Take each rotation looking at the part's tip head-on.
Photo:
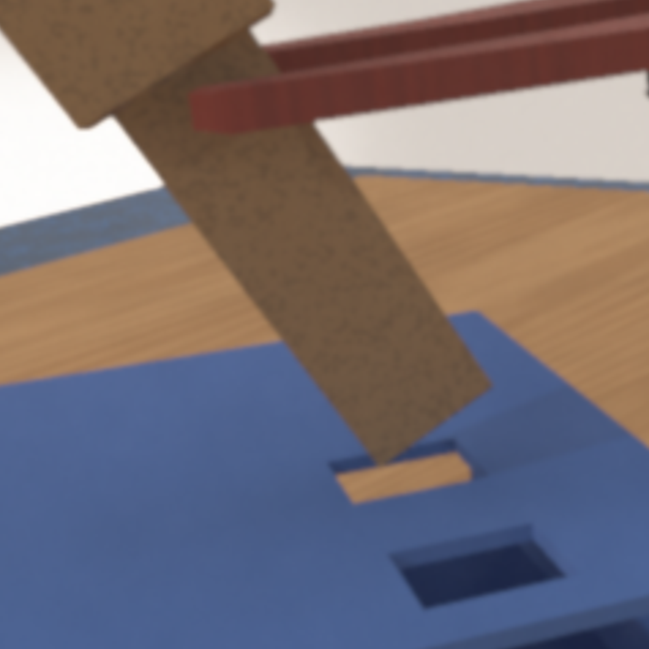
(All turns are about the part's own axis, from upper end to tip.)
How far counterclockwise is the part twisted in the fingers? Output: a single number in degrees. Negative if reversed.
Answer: 24
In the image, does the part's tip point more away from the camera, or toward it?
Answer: away
